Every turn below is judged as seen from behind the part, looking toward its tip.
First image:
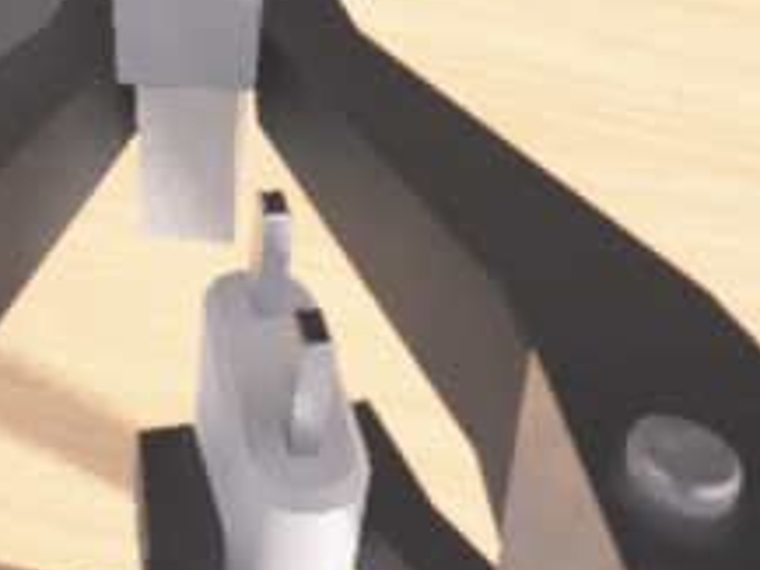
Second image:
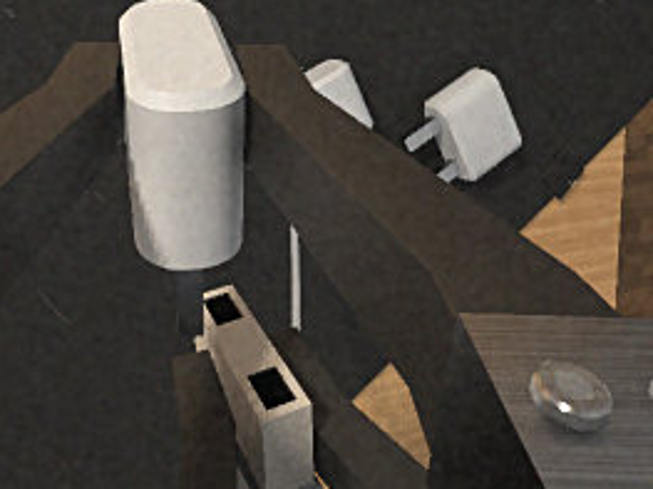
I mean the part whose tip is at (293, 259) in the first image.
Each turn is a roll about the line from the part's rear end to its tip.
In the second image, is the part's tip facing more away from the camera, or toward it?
away

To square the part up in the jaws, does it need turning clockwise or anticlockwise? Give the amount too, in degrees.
7 degrees clockwise

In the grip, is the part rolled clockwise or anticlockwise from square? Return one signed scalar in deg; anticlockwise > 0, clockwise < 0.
7
